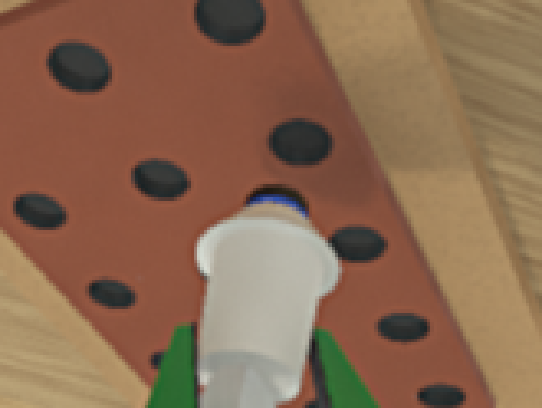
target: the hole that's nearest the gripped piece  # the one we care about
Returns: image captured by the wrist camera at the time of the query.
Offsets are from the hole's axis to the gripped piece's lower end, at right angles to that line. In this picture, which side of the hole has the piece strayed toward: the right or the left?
It has strayed toward the left.
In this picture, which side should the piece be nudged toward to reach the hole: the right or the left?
It should be nudged toward the right.
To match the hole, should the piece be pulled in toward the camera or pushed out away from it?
Pushed out
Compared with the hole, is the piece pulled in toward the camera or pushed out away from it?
Pulled in
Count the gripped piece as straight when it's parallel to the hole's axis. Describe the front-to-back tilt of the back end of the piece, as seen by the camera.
Leaning away from the camera
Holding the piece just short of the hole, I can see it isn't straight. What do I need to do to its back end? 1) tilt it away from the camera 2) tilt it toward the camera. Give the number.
2
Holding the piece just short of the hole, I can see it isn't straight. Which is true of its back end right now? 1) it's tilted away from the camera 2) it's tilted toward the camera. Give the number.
1
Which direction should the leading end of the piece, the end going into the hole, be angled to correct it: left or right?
left
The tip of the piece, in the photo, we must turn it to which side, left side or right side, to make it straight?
left
